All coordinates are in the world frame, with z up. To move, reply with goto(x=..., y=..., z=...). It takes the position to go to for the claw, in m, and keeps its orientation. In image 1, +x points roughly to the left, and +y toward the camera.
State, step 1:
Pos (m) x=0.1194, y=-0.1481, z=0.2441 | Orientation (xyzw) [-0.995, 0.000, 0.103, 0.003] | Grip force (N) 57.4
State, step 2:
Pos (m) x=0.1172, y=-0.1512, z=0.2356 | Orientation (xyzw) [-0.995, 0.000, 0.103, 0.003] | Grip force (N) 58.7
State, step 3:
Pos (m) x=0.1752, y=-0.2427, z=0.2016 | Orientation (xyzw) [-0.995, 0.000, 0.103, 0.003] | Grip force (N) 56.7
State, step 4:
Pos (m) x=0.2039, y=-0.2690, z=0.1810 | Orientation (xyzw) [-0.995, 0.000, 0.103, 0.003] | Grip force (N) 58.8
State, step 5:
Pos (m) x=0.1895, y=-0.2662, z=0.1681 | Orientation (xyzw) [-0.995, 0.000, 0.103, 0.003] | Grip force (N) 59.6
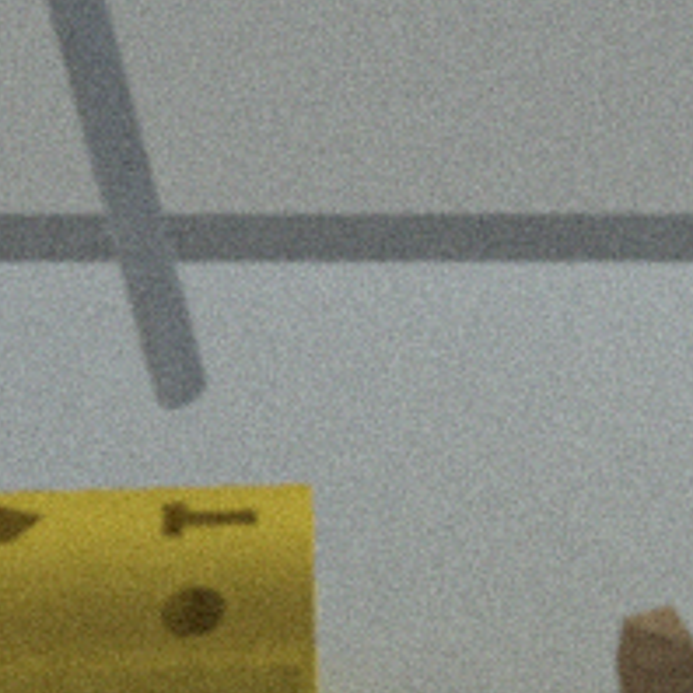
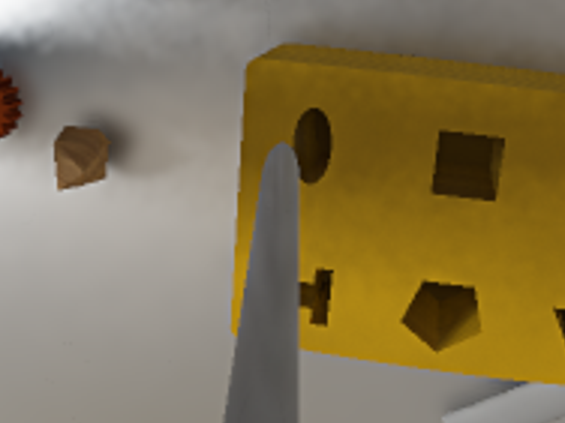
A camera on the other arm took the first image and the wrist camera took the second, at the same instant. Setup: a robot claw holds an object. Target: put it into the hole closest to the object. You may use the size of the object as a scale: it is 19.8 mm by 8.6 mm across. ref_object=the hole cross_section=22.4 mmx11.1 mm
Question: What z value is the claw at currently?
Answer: 0.1681 m
